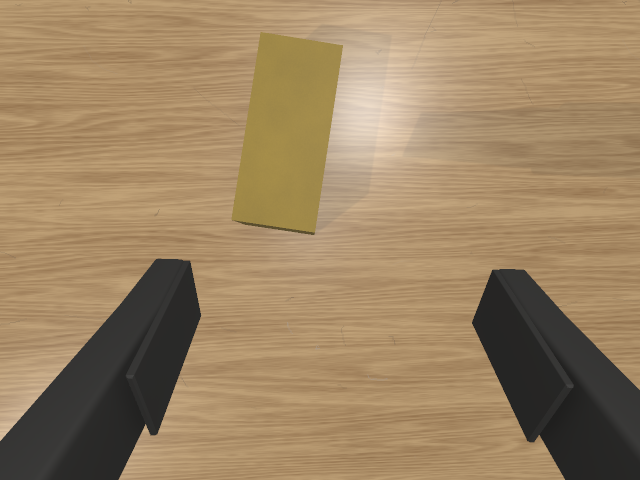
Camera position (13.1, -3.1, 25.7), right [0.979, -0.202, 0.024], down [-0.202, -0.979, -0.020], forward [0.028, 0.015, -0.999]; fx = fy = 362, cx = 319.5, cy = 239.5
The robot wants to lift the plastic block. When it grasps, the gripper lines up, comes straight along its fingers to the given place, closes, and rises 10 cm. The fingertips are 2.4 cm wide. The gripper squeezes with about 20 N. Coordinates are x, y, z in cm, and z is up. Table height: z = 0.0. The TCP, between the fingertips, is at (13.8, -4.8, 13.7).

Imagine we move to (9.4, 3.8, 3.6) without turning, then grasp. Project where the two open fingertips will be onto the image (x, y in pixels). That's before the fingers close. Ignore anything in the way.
(151, 145) and (306, 151)

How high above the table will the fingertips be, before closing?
3.6 cm

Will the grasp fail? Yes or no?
Yes
